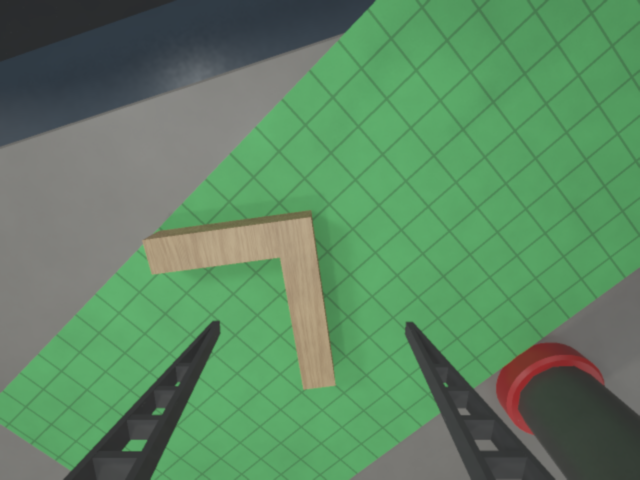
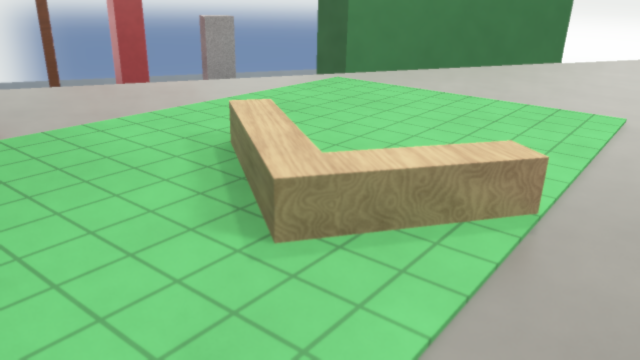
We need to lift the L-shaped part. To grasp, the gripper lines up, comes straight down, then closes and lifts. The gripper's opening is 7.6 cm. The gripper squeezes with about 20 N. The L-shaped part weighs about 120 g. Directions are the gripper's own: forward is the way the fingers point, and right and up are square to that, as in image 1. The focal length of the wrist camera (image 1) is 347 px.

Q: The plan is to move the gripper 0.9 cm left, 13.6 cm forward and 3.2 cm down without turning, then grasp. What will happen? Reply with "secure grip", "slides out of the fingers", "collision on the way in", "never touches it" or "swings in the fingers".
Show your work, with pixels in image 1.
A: Open fingertips: [255, 275] and [348, 276]
Their height above the table: 1.8 cm
Way in: clear.
The fingers overlap it by 1.1 cm from their tips.
Width at the pads: 2.8 cm
Once gripped, the pads press on it about 10° from head-on.
Weight: about 120 g
Center of mass: [272, 279], 2.6 cm horizontally from the middle of where it's gripped
The pads can hold that.
Answer: secure grip
